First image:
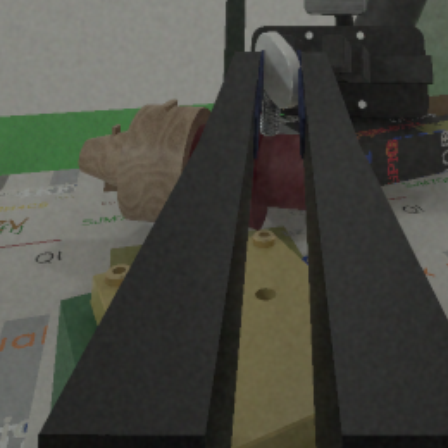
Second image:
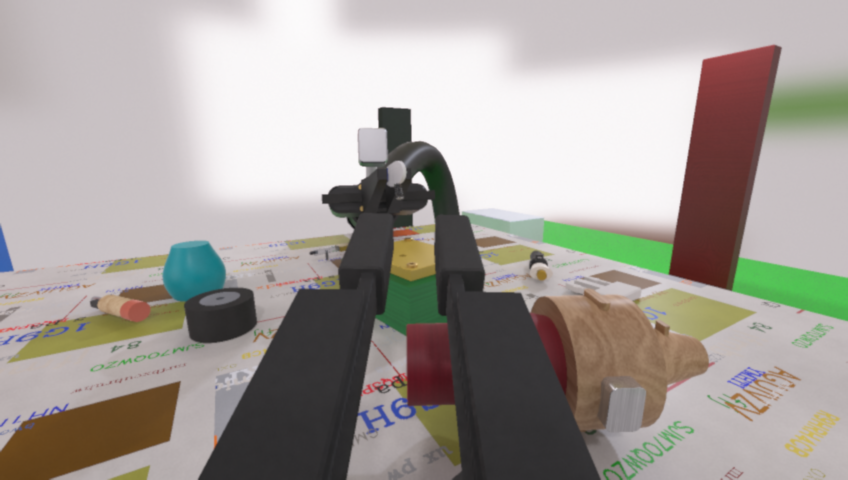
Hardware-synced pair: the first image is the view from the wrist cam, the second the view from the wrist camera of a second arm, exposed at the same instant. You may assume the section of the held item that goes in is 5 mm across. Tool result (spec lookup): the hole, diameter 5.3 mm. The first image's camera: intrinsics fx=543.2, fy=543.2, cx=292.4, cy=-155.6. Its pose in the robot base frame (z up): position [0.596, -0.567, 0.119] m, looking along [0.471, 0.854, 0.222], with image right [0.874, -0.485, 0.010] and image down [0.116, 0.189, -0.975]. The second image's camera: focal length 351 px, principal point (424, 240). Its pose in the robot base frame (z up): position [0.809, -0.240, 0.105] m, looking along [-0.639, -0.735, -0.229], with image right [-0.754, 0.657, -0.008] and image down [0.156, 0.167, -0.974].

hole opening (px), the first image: (265, 294)
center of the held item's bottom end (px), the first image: (268, 130)
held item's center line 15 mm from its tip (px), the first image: (275, 77)
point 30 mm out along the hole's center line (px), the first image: (268, 162)
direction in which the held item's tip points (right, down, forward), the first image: [-0.12, 0.98, 0.14]
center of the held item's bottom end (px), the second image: (400, 198)
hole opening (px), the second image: (402, 255)
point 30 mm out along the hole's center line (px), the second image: (401, 212)
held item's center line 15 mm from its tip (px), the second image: (396, 177)
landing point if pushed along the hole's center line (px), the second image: (401, 254)
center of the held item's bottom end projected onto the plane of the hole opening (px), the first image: (265, 304)
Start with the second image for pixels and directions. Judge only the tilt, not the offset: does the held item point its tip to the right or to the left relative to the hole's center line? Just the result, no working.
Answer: right
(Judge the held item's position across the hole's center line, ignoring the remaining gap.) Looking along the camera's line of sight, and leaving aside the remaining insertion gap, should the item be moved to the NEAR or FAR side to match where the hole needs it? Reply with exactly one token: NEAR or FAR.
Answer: NEAR
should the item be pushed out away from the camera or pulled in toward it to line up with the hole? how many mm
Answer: pulled in toward the camera, 4.4 mm
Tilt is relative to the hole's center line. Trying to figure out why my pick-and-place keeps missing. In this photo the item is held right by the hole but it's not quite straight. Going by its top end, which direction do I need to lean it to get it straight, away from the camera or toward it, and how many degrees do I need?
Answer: Toward the camera, 20.0°
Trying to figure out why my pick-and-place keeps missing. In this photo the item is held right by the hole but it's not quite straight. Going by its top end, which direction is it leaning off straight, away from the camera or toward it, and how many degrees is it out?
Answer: Away from the camera, 20.0°
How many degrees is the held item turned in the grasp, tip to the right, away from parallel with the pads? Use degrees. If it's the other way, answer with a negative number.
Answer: 6.0
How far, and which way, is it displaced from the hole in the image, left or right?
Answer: 0.8 mm left
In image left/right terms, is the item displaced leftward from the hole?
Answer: Yes
